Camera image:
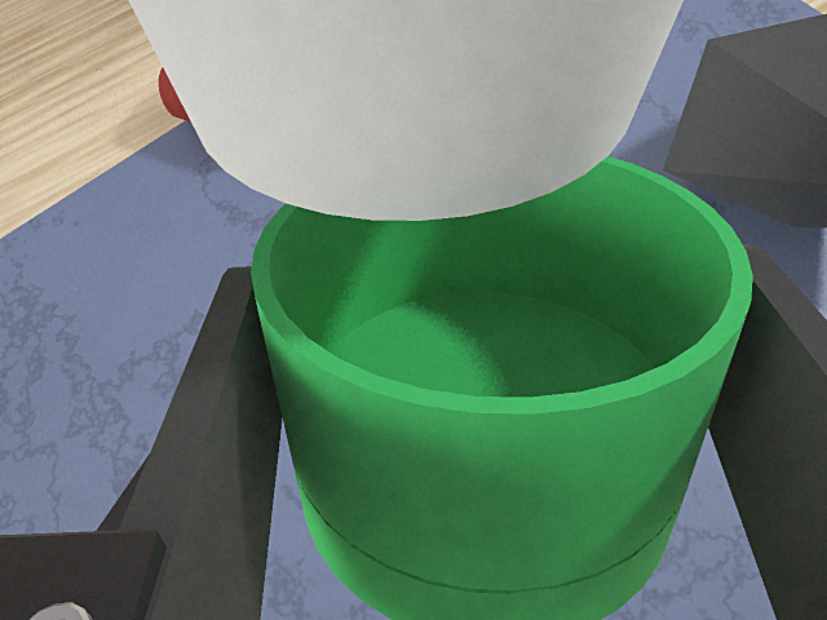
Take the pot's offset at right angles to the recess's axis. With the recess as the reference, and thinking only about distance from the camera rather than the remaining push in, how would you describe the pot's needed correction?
Closer to the camera

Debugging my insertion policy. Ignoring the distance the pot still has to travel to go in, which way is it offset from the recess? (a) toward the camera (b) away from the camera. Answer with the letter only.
b

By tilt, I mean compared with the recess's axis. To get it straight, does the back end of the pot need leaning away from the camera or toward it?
Away from the camera

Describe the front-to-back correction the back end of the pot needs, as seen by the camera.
Leaning away from the camera

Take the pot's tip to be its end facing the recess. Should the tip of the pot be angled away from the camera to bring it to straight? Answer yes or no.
no

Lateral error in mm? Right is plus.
-10 mm

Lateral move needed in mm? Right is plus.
10 mm

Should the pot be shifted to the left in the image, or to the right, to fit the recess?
It should be shifted to the right.
